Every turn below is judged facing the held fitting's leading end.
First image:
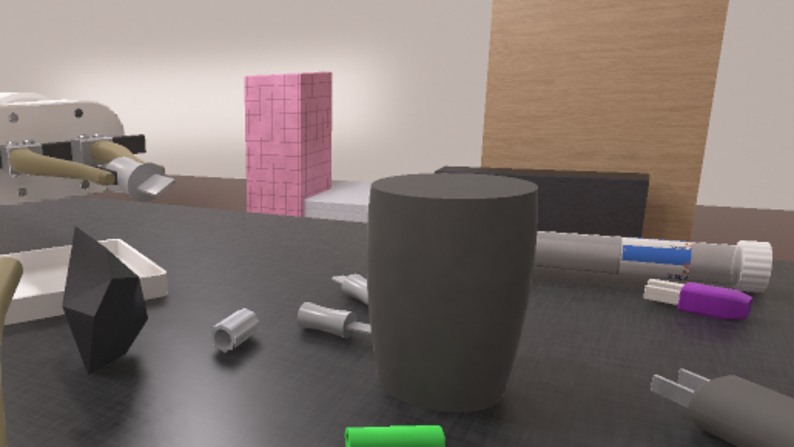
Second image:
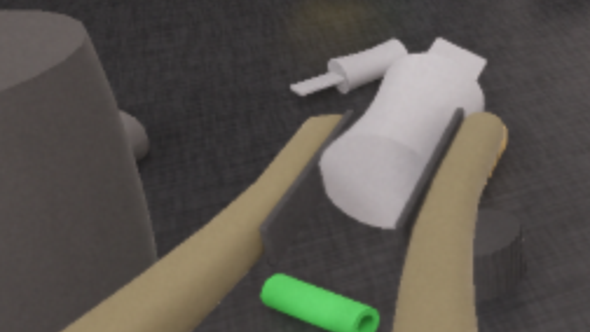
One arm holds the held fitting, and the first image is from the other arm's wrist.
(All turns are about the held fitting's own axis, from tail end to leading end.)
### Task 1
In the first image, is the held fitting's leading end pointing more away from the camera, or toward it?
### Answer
toward
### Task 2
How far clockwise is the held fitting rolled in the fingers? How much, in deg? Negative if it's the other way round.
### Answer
-30
